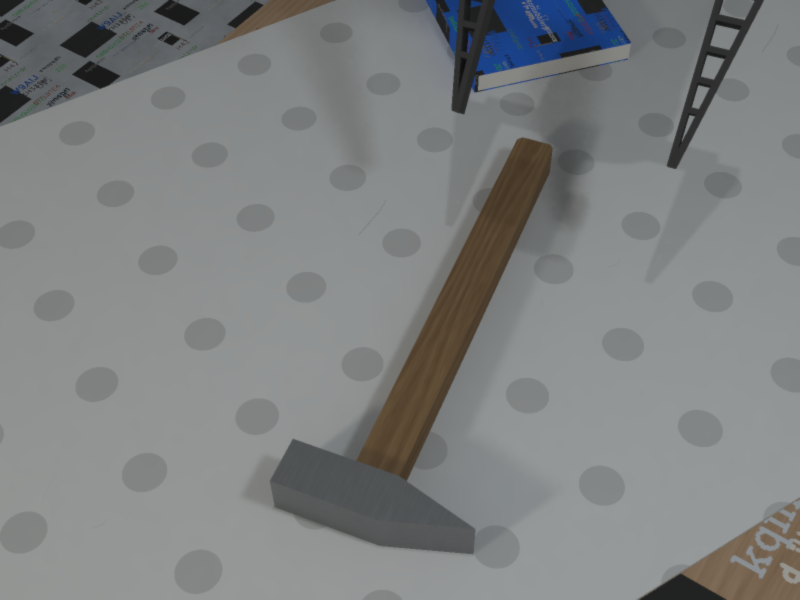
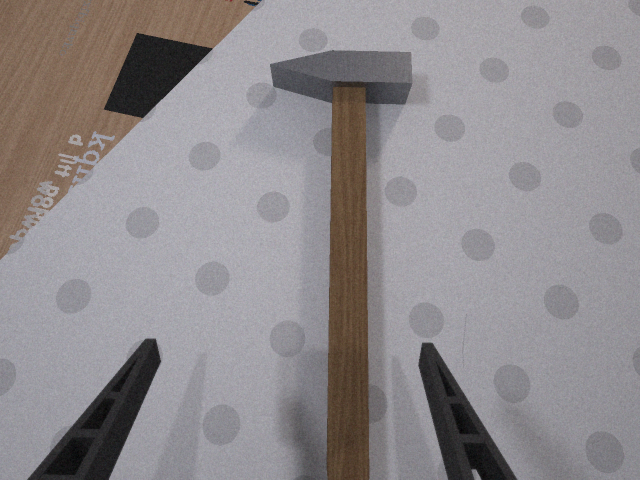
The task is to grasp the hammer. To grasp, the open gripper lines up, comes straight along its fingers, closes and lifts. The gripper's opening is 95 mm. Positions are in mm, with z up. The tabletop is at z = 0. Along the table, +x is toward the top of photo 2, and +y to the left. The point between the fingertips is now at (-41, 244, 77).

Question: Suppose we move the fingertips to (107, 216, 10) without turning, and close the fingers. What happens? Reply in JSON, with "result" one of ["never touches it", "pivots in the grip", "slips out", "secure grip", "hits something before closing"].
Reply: {"result": "secure grip"}

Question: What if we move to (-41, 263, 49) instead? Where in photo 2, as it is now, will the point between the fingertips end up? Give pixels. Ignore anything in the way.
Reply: (249, 353)

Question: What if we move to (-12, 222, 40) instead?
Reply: (343, 290)
